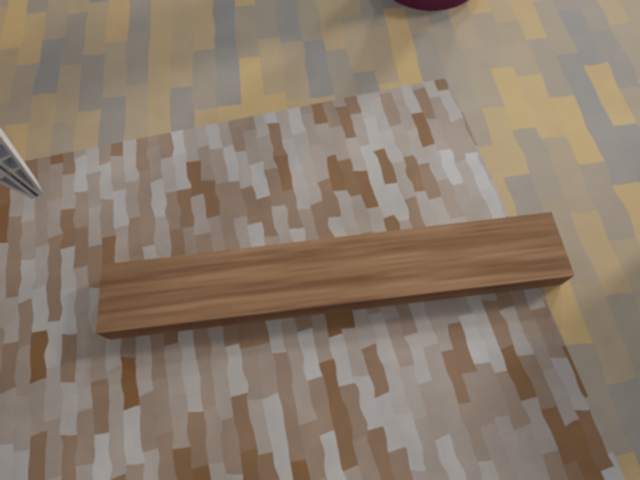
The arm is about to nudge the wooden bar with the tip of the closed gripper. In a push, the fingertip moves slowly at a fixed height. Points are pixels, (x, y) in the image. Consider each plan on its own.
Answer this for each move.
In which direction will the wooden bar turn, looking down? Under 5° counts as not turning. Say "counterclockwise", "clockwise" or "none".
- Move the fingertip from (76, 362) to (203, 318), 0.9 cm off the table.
none
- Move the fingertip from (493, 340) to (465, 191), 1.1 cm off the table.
counterclockwise
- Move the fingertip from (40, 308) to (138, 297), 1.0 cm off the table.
none
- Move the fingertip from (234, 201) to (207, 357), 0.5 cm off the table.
counterclockwise
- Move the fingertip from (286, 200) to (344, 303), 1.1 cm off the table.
counterclockwise
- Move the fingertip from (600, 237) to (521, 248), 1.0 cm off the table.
none
